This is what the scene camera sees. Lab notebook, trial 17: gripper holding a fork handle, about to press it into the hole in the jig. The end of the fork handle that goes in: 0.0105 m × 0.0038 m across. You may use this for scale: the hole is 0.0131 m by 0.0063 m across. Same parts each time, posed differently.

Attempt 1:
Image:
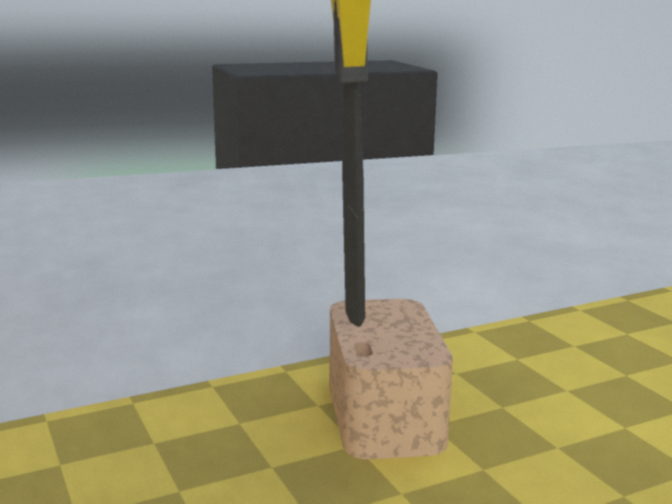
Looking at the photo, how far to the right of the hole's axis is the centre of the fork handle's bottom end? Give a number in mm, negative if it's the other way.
-3.3
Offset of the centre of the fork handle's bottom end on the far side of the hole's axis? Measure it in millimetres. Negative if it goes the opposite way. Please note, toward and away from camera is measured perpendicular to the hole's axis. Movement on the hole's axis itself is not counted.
3.4
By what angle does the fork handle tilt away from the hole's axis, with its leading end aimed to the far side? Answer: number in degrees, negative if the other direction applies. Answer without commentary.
6
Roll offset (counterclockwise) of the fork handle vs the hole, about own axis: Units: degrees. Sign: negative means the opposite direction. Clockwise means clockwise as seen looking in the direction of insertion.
29
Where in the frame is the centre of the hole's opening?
(363, 349)
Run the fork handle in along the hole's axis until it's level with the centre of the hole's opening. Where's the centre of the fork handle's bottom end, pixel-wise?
(355, 345)
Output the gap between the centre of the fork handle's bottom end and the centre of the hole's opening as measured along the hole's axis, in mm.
9.1 mm

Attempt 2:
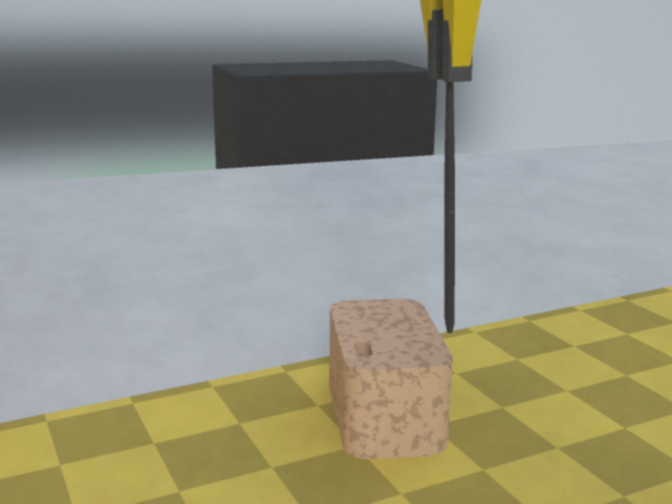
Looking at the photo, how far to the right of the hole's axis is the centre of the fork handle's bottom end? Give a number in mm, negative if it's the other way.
32.9
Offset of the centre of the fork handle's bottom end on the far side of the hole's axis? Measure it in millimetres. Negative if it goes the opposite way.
7.6
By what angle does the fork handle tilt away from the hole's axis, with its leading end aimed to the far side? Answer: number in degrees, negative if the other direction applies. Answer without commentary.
-2
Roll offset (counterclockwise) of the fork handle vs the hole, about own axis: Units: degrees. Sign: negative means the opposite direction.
-10
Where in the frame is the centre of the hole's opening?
(363, 349)
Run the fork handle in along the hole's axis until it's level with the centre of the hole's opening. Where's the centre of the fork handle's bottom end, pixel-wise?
(448, 345)
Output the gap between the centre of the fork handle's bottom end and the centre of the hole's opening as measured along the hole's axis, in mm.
6.3 mm

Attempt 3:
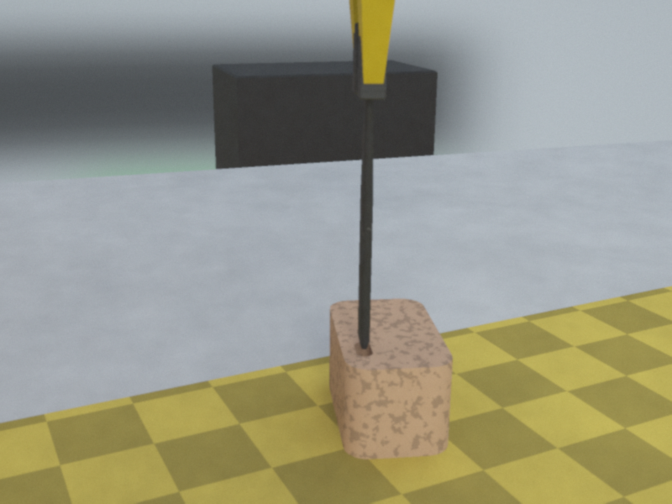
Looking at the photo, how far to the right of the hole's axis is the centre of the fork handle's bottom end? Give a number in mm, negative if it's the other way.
0.0
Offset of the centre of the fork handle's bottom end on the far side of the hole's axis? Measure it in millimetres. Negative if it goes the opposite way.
0.0
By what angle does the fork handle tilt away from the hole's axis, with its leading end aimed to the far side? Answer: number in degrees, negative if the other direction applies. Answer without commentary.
0
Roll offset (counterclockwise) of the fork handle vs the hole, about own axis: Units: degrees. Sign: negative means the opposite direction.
0
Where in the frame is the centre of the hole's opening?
(363, 349)
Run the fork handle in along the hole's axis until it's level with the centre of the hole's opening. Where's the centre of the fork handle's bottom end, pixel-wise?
(363, 349)
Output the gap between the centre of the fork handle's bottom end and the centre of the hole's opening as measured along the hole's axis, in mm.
1.3 mm

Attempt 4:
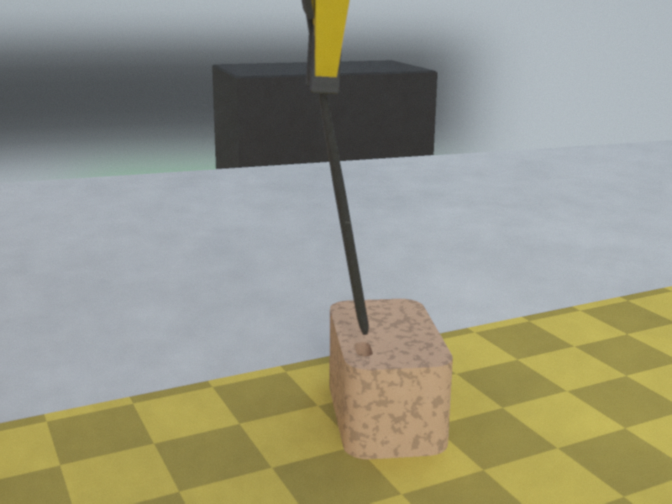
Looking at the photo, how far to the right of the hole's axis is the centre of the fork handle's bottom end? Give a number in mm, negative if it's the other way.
0.3
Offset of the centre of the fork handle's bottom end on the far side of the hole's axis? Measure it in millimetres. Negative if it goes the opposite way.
-0.5
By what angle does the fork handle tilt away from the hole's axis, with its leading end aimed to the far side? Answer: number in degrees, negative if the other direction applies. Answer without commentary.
9
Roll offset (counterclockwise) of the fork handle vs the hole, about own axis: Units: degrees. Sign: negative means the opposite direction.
0
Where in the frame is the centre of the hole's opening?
(363, 349)
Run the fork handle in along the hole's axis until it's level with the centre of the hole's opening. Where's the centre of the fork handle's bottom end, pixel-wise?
(364, 349)
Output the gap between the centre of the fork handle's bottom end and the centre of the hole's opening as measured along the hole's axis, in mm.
7.9 mm

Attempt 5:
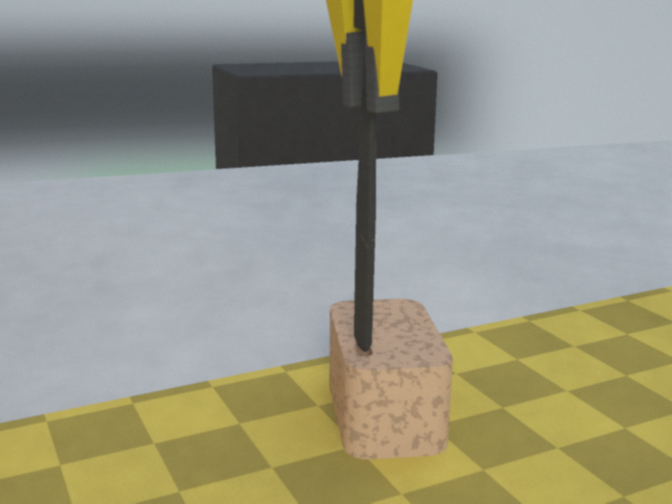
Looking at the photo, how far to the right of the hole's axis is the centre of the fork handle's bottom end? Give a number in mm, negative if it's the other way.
-0.3
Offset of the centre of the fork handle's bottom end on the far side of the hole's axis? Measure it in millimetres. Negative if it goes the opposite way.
0.0
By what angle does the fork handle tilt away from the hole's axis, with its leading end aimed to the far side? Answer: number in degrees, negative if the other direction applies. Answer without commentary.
9
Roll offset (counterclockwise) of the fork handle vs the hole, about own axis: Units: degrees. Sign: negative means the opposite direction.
22
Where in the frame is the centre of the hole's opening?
(363, 349)
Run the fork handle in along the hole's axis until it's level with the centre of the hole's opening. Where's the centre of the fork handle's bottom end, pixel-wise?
(362, 349)
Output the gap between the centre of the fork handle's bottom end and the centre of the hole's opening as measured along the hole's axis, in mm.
0.6 mm
